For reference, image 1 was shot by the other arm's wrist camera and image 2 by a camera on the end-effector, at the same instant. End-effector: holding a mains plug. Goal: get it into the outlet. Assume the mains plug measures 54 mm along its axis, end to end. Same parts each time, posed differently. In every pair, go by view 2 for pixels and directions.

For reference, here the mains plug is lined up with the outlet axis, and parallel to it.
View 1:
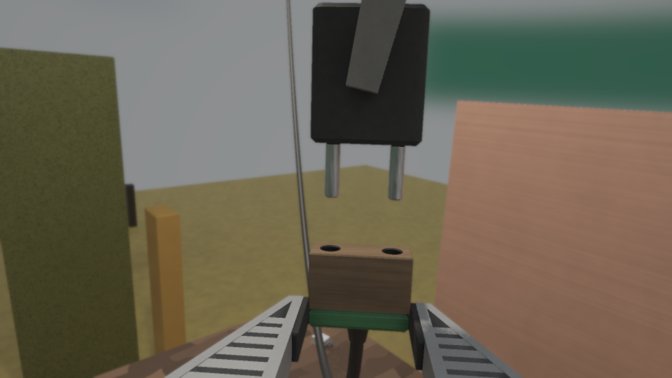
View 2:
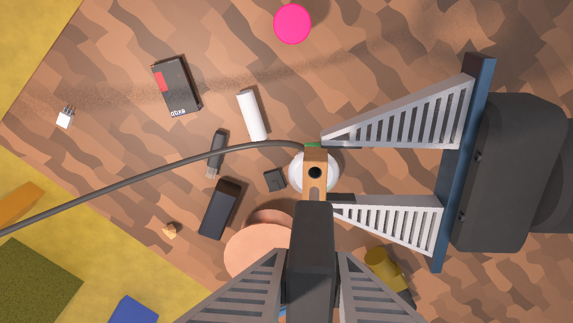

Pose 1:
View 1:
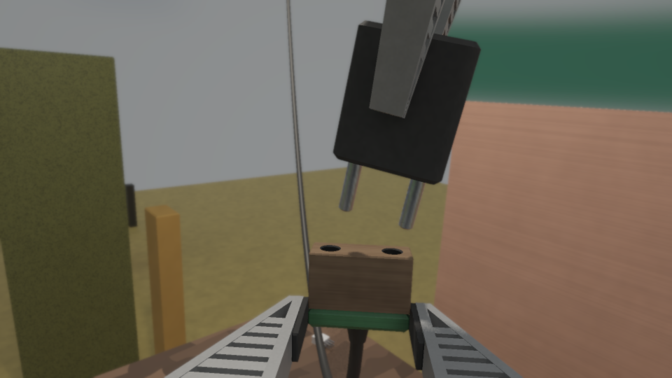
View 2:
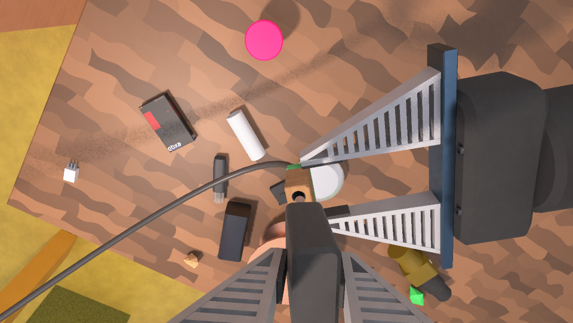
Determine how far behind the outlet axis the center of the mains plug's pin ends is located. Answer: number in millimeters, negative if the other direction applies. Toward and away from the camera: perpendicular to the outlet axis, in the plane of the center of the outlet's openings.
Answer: -3.5
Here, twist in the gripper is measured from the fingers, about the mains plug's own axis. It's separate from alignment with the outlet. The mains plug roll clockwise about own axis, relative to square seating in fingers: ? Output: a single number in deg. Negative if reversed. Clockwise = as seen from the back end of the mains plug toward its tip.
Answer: -1.1
